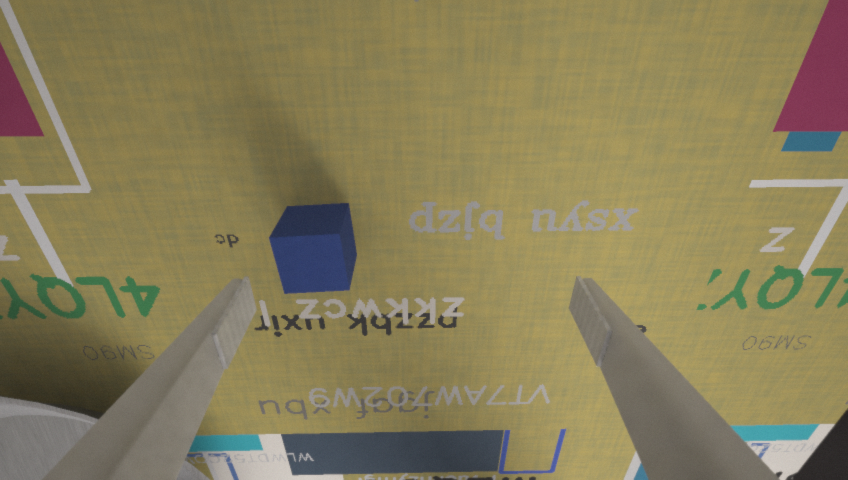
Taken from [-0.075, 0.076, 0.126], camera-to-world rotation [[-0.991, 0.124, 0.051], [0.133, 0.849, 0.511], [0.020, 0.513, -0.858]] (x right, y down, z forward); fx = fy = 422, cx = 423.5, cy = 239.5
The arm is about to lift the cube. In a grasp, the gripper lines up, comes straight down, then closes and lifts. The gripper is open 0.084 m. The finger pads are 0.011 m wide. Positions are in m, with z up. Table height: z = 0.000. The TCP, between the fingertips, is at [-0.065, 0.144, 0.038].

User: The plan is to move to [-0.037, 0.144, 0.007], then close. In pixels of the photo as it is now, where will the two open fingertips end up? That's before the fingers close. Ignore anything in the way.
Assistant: [200, 245] and [456, 245]

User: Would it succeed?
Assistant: Yes.
